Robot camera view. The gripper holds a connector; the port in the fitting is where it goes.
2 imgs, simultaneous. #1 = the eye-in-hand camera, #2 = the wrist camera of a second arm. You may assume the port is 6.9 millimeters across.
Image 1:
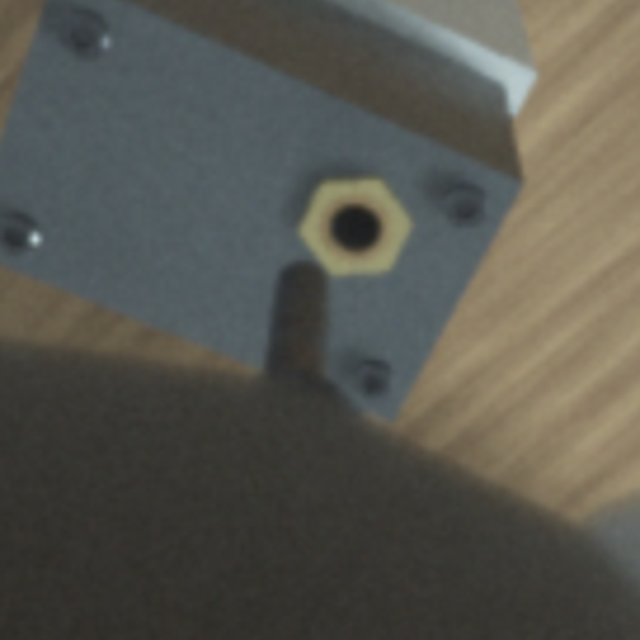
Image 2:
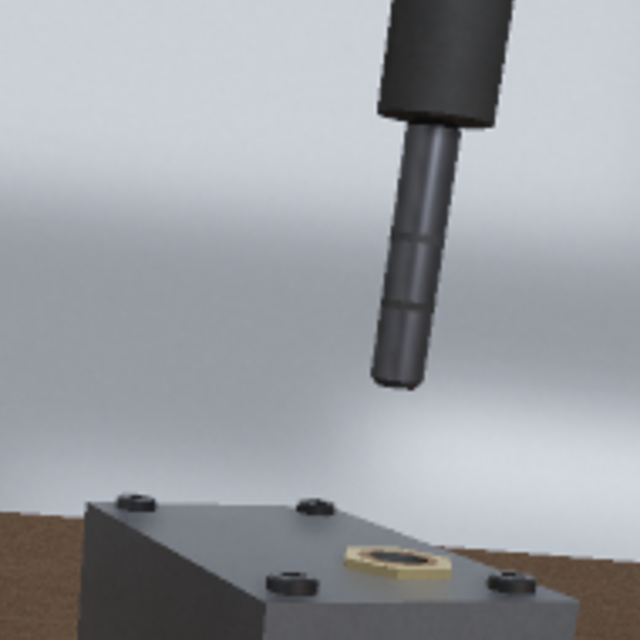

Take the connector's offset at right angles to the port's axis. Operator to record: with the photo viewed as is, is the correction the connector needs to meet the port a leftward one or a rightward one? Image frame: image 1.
Rightward

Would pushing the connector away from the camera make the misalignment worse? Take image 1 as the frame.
No

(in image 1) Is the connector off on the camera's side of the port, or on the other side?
the camera's side
